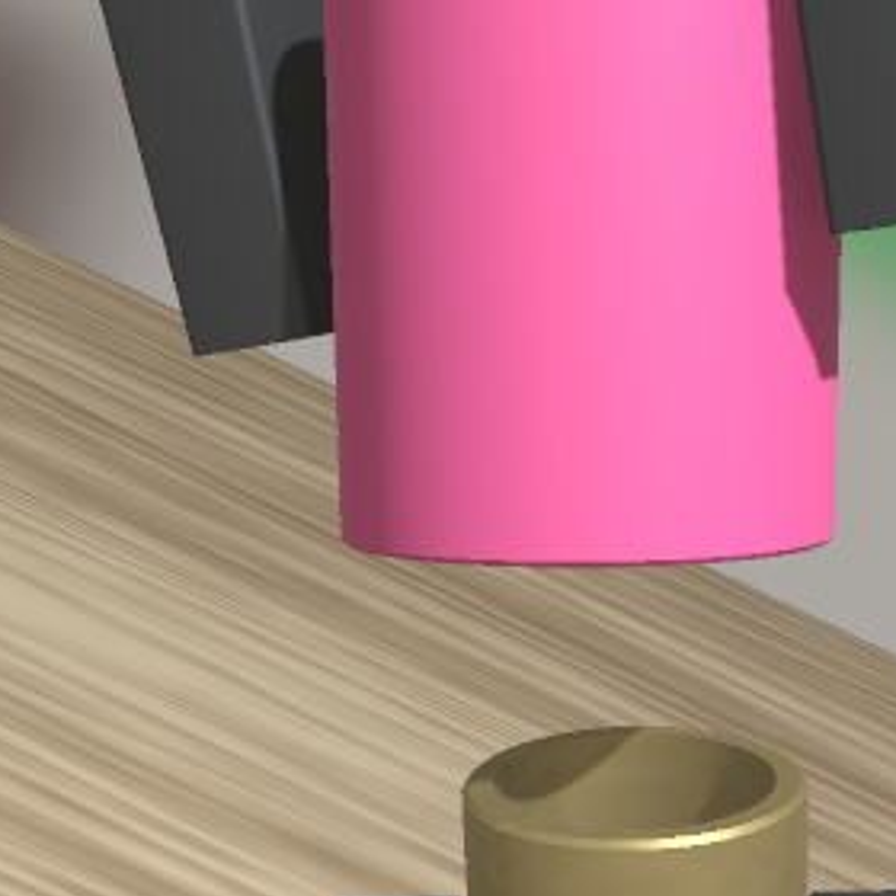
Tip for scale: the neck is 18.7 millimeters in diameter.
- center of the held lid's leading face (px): [587, 538]
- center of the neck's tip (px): [634, 779]
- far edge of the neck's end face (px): [631, 724]
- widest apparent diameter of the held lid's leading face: 493 px
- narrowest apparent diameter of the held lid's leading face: 55 px
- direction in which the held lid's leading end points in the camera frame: [0.01, 0.97, 0.24]
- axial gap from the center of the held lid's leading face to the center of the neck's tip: 13.2 mm
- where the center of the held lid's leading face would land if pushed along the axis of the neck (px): [594, 778]

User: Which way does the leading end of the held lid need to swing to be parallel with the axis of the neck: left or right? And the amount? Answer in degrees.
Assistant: right, 1°

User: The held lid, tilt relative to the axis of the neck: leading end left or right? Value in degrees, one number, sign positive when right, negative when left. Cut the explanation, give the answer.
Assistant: -1

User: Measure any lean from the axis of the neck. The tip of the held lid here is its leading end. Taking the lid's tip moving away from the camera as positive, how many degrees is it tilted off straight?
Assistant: -7°

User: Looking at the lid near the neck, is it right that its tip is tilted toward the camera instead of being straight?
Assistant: Yes

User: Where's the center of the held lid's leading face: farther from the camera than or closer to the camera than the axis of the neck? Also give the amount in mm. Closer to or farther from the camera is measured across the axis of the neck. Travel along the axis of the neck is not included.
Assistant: farther, 0.3 mm
